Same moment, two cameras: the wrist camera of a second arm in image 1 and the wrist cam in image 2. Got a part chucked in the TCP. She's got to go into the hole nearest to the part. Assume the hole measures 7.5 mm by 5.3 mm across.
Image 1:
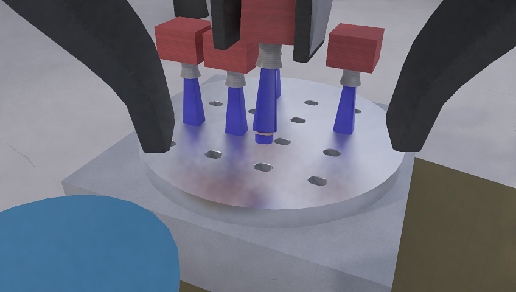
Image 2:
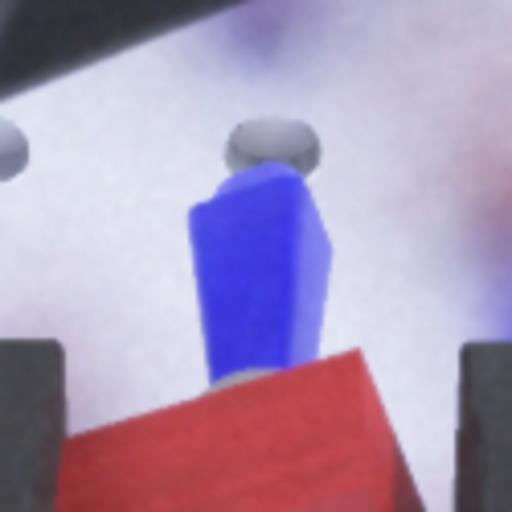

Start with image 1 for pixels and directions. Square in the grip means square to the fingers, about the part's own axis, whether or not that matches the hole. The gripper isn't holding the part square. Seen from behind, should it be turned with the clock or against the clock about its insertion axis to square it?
It should be turned with the clock.
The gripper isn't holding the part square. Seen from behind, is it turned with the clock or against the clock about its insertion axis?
It's turned against the clock.
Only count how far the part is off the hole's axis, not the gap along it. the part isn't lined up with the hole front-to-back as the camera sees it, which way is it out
forward, toward the camera
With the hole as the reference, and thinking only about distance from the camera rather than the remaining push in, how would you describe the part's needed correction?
Further from the camera
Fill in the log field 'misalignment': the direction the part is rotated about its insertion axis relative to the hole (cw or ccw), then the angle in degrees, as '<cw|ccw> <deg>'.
ccw 20.3
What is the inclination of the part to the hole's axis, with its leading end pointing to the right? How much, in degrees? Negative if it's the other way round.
-2.2
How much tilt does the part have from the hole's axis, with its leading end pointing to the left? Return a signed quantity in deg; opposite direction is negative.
2.2
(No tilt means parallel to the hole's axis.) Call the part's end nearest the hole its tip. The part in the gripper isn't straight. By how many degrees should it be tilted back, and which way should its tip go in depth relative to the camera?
6.1°, tip away from the camera
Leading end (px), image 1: (263, 141)
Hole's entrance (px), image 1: (263, 166)
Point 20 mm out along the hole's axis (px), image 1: (264, 123)
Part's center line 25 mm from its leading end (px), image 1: (268, 78)
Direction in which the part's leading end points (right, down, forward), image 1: [-0.06, 0.90, 0.43]
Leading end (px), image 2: (260, 195)
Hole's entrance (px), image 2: (273, 153)
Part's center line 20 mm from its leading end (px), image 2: (260, 344)
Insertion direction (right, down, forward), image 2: [0.00, -0.52, 0.86]
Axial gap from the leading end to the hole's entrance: 13.5 mm
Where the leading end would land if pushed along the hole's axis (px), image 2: (260, 126)
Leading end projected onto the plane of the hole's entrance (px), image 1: (263, 170)
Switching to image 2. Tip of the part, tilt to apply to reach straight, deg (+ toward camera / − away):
-6.5°
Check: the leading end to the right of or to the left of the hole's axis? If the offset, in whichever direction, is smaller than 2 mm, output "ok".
ok
